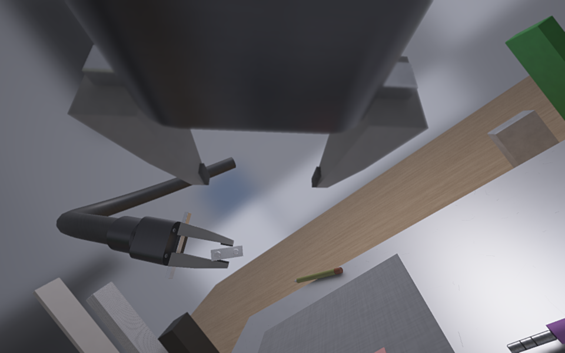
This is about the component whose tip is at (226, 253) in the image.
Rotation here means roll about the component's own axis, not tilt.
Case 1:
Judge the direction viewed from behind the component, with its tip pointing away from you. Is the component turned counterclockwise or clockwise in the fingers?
Clockwise
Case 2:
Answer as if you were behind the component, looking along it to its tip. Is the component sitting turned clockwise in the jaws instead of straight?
Yes
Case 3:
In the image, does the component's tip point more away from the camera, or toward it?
Toward
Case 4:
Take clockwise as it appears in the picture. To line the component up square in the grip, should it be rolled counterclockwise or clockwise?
Clockwise
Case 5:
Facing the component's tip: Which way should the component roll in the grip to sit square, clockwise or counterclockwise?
Clockwise
